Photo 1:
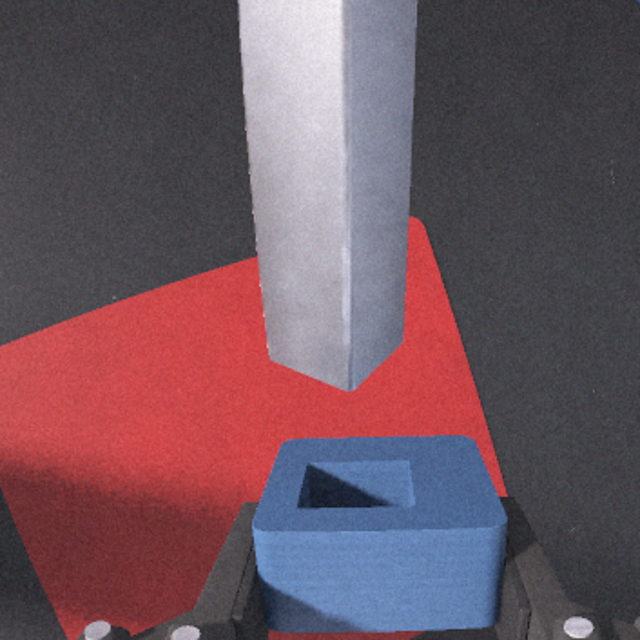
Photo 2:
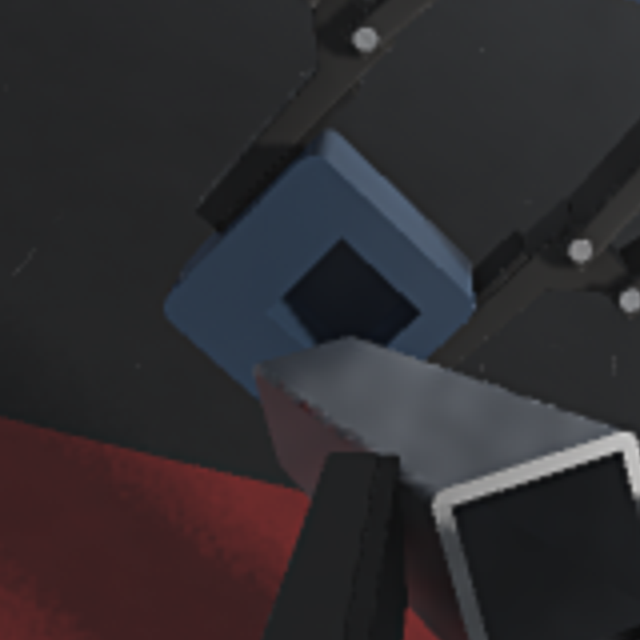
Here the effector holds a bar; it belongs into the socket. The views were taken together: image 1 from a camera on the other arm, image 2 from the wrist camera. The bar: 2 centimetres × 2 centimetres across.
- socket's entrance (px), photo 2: (343, 312)
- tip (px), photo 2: (318, 402)
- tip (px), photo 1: (337, 348)
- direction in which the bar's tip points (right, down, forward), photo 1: [-0.02, 0.72, 0.69]
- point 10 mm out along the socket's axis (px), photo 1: (355, 435)

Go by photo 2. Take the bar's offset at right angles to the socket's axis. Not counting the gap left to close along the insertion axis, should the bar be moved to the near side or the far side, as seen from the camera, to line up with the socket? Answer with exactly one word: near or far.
near

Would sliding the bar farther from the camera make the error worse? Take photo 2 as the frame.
Yes

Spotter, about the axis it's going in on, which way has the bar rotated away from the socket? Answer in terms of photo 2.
Clockwise

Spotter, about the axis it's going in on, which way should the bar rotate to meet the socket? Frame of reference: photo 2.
Counterclockwise
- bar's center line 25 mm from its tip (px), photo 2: (344, 419)

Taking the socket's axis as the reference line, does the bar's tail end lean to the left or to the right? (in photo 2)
right
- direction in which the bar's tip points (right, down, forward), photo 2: [-0.31, -0.06, 0.95]
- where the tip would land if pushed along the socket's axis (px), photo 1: (341, 468)
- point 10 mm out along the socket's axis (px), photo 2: (339, 331)
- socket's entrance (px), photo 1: (357, 482)
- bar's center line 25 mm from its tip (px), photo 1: (333, 233)

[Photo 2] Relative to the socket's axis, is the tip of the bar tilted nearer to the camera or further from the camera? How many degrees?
21.2° further

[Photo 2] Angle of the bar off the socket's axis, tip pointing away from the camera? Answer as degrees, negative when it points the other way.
21.2
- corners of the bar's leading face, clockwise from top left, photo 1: (265, 358), (325, 311), (406, 339), (351, 393)
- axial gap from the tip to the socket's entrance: 25.7 mm

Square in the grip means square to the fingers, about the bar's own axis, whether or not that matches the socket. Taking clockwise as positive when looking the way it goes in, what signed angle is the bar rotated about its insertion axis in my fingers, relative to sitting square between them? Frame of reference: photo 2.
-14.3°

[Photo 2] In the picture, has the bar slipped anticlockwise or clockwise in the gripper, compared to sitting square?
anticlockwise
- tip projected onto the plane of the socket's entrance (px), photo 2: (330, 347)
